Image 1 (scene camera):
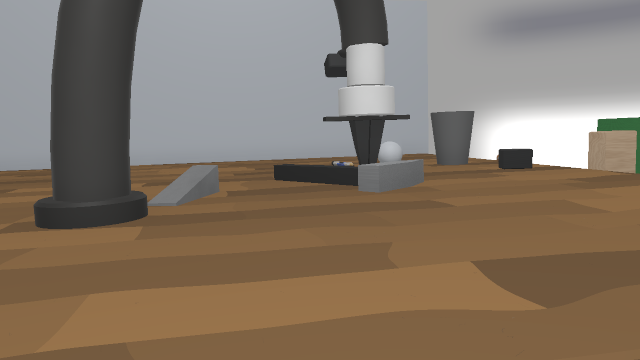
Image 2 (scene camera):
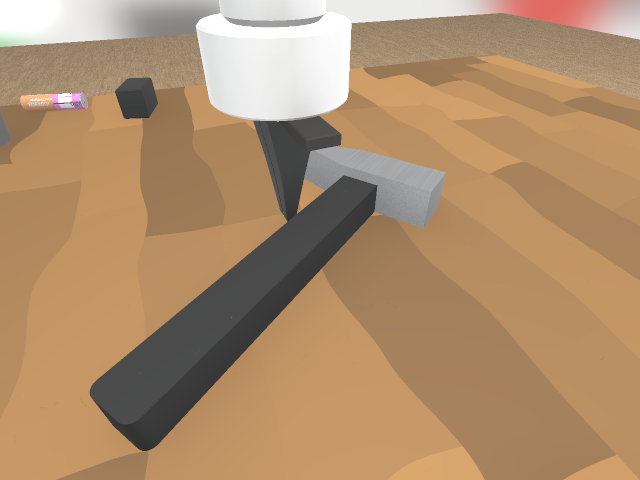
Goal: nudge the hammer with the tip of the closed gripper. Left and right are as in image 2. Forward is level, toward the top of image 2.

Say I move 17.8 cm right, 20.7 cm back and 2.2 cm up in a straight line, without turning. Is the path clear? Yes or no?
No
